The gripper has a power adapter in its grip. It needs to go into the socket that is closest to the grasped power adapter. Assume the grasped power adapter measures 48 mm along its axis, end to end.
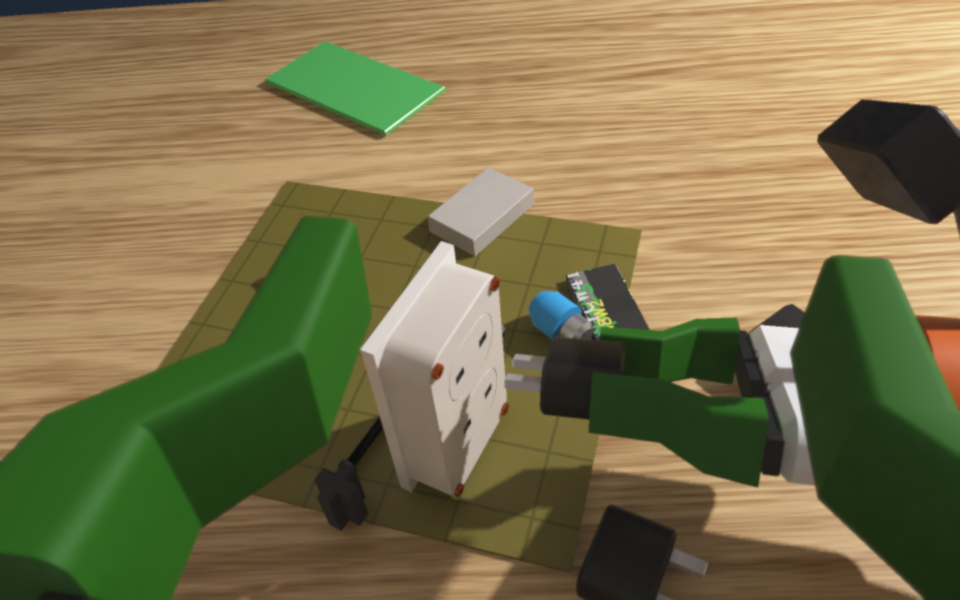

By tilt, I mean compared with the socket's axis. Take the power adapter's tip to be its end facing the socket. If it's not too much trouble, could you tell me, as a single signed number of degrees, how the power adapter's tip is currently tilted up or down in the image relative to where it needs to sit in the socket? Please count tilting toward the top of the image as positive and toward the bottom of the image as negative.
-14°
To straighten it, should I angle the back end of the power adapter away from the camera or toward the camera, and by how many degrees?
Toward the camera, 8 degrees
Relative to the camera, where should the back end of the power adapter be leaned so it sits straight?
Toward the camera
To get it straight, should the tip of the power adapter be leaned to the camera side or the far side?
Lean it 8° to the far side.
